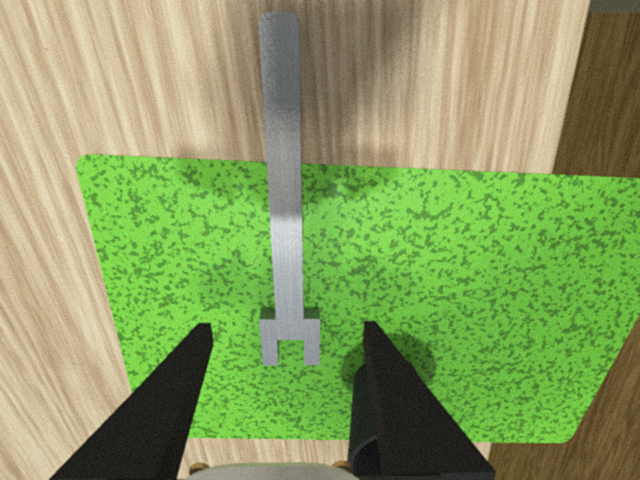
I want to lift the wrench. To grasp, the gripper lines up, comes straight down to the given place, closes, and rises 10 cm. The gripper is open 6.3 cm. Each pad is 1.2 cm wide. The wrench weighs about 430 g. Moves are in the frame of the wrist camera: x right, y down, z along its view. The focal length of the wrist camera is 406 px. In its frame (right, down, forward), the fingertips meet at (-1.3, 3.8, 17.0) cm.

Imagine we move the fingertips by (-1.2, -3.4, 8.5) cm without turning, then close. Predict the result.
It's held firmly, and lifts cleanly.

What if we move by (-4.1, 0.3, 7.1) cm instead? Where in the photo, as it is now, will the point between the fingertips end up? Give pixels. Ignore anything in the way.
(228, 309)

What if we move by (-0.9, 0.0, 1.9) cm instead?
(271, 322)

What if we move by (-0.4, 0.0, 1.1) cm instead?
(282, 326)

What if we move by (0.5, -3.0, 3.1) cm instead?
(302, 256)

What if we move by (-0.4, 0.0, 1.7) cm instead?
(281, 322)

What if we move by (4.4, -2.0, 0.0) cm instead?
(392, 283)

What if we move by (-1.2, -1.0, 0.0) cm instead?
(259, 306)

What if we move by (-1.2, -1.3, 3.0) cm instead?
(268, 292)
